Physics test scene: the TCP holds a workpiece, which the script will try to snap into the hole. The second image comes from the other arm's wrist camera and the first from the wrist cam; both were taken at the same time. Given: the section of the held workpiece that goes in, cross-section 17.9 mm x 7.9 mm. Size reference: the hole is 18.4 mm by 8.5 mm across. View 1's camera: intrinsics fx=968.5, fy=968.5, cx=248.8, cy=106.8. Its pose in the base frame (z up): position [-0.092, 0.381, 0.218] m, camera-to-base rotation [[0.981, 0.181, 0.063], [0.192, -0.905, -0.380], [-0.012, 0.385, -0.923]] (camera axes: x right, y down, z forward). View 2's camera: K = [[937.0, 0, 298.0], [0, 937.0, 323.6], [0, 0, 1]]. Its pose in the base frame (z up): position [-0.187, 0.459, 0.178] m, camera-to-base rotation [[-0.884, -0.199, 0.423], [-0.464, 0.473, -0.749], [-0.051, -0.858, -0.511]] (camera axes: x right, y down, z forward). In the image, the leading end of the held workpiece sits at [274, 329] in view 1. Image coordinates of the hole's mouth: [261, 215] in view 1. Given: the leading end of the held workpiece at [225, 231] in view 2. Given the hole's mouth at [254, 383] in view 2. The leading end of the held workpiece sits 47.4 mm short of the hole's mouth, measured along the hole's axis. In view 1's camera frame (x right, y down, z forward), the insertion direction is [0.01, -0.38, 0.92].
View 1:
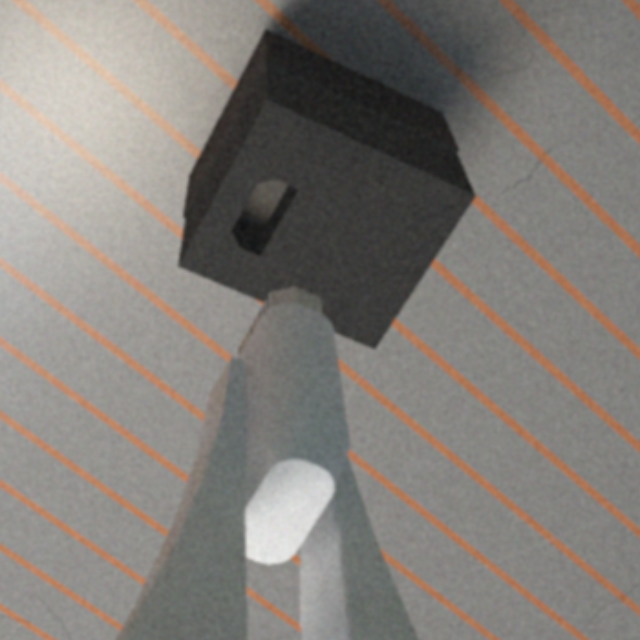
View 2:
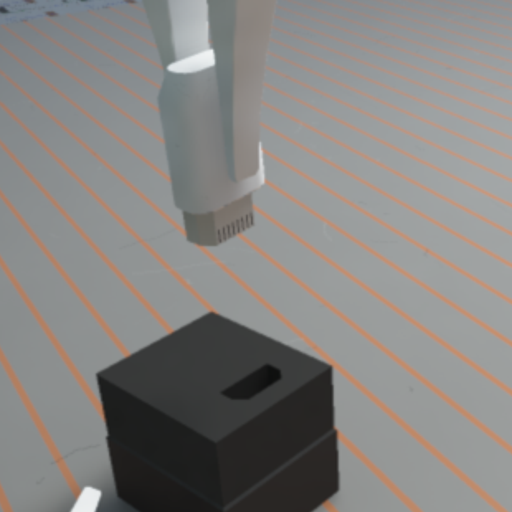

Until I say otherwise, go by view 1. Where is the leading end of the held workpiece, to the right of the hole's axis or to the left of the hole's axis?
Right
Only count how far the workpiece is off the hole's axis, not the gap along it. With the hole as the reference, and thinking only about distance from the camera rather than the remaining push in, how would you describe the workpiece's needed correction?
Further from the camera
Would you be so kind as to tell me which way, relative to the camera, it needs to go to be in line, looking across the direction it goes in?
Away from the camera
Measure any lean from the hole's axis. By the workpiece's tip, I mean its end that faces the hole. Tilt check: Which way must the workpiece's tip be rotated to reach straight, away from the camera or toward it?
The tip must be rotated 3° toward the camera.
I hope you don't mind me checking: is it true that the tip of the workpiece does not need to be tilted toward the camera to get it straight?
No
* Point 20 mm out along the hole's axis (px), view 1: [261, 265]
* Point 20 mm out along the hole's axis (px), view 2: [248, 319]
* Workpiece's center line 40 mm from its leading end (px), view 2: [204, 69]
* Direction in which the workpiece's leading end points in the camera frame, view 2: [0.07, 0.83, 0.55]
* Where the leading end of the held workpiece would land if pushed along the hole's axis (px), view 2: [241, 391]
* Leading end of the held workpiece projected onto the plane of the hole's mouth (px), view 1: [271, 196]
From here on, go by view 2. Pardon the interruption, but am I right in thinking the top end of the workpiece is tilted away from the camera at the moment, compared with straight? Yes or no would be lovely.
No
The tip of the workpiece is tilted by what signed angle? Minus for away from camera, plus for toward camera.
-2°
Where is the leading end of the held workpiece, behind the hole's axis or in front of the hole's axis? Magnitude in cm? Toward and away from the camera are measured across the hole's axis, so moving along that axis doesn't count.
In front, 0.34 cm
